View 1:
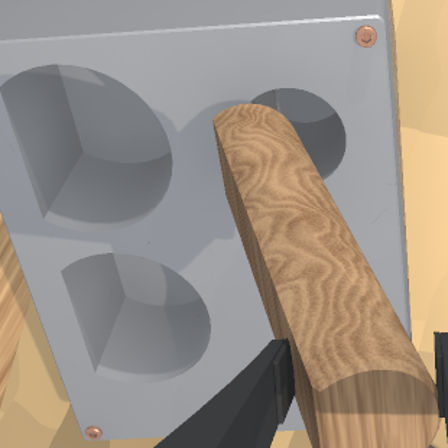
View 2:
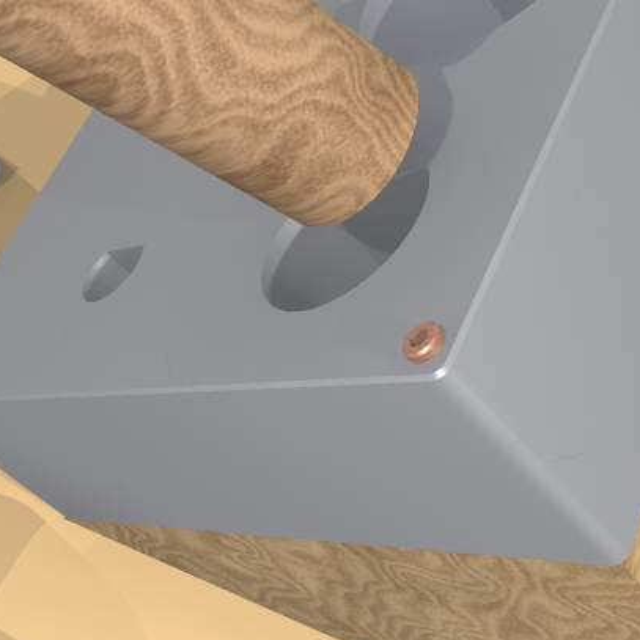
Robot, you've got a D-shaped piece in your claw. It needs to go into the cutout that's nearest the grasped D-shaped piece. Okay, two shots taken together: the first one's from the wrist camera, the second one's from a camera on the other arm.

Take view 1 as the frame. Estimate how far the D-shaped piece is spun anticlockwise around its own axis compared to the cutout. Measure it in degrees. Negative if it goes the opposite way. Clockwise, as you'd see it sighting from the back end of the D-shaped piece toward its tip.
-1

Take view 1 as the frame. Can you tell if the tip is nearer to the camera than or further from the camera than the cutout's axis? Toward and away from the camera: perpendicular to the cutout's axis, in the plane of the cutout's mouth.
Further

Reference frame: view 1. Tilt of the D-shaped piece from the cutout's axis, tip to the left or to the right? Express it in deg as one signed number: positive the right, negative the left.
-16

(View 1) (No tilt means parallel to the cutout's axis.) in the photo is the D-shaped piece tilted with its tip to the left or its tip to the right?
left

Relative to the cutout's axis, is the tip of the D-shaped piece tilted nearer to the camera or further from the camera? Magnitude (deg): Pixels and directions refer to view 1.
Further, 7 deg

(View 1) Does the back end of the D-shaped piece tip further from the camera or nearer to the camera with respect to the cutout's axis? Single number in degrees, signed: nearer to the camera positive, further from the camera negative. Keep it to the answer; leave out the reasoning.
7

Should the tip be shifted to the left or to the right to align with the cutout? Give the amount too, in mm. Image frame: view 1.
Right, 11.7 mm

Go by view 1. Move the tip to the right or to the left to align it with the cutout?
Right
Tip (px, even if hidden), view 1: (247, 150)
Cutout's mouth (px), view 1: (290, 139)
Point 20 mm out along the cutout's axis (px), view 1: (284, 171)
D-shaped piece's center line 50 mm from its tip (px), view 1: (281, 230)
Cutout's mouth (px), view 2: (342, 228)
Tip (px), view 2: (349, 141)
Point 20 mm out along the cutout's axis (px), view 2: (263, 144)
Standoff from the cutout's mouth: 7.0 mm
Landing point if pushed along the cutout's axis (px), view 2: (374, 170)
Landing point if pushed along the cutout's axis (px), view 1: (250, 140)

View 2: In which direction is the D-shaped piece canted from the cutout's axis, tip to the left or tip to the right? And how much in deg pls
Right, 13 deg
